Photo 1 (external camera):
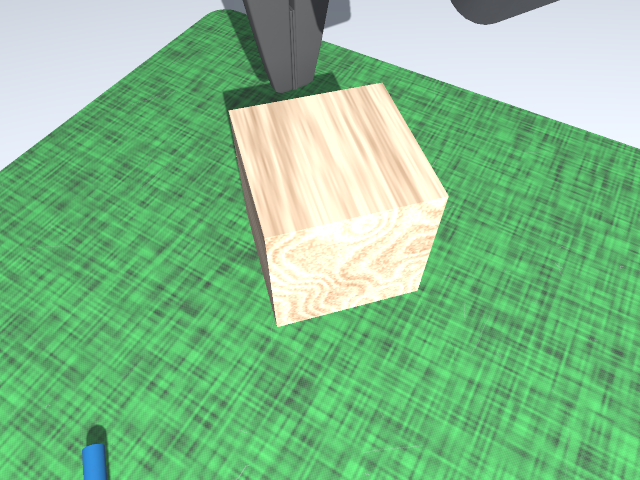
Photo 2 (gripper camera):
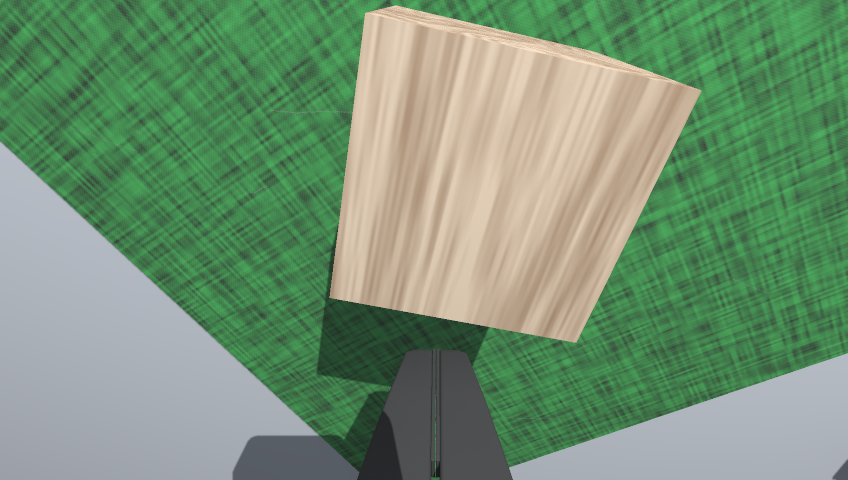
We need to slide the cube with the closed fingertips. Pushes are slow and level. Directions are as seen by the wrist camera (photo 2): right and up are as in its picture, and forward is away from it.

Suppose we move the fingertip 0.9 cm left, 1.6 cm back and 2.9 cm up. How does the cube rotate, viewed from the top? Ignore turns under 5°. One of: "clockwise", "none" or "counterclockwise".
clockwise
